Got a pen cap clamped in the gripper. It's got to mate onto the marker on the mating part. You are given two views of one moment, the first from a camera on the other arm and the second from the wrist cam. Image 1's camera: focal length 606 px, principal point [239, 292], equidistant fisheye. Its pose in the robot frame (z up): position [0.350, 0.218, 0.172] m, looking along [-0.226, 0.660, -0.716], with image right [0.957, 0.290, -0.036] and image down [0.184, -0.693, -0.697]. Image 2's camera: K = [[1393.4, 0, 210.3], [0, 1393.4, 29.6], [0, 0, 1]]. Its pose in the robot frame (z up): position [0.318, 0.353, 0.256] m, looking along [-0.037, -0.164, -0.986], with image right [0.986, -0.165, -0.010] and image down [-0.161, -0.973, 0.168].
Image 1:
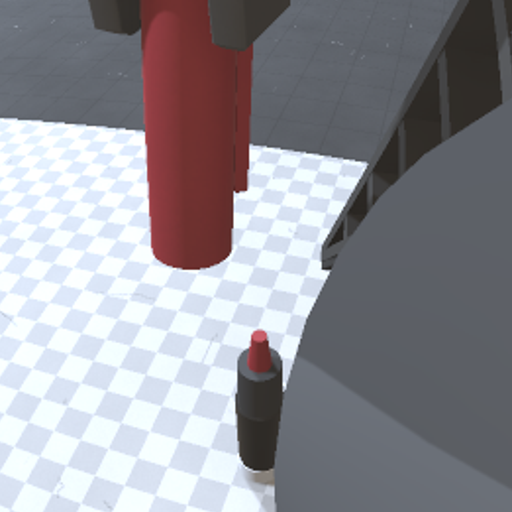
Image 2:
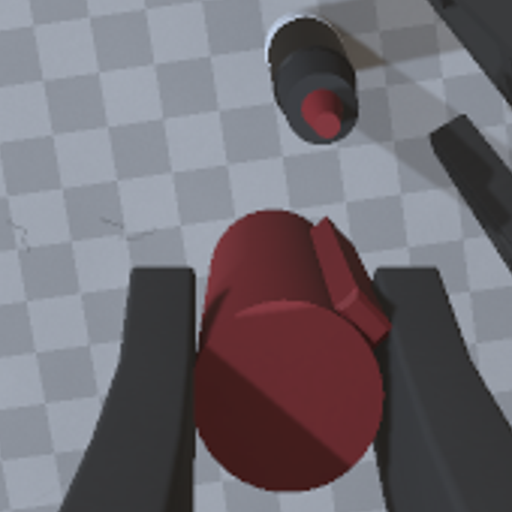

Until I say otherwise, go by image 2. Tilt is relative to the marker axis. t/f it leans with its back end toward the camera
true
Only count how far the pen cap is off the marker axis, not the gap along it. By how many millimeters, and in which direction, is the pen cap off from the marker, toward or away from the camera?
8 mm away from the camera
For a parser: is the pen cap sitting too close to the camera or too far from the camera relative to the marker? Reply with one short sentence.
It is too far from the camera.
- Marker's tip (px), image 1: [259, 335]
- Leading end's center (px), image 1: [192, 247]
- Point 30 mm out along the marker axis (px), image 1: [257, 236]
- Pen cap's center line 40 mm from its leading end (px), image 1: [189, 34]
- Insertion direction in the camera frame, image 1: [0.04, 0.70, 0.72]
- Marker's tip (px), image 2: [327, 125]
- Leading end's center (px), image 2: [273, 272]
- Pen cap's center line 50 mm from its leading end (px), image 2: [284, 374]
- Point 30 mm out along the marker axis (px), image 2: [345, 184]
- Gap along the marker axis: 32 mm
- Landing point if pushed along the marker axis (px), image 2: [265, 195]
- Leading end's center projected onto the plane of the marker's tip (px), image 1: [205, 355]
